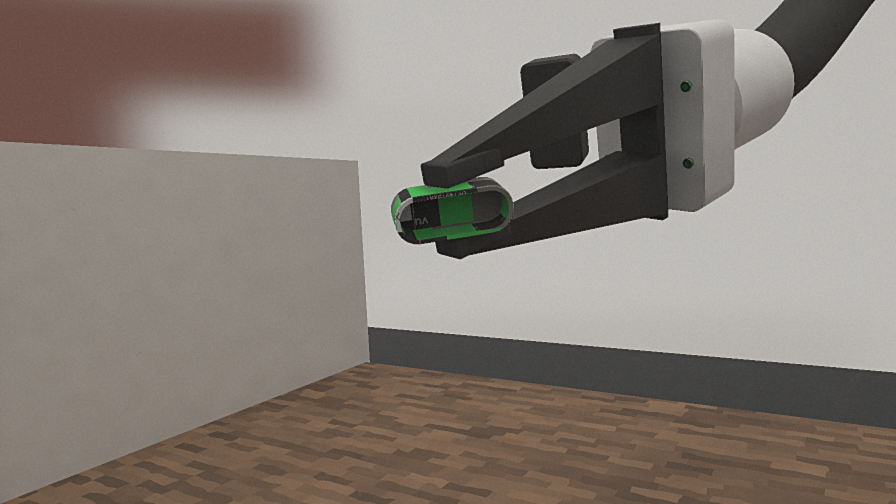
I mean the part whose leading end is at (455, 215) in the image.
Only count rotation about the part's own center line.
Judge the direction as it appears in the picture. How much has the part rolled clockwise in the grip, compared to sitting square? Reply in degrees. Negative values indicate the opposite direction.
+4
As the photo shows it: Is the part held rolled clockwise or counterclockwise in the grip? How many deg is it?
clockwise, 4°
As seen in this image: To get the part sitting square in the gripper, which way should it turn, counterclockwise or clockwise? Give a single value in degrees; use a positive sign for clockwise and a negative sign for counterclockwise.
-4
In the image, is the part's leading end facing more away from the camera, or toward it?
toward
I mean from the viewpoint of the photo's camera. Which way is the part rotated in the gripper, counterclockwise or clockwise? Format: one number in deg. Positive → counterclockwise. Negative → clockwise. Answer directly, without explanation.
-4
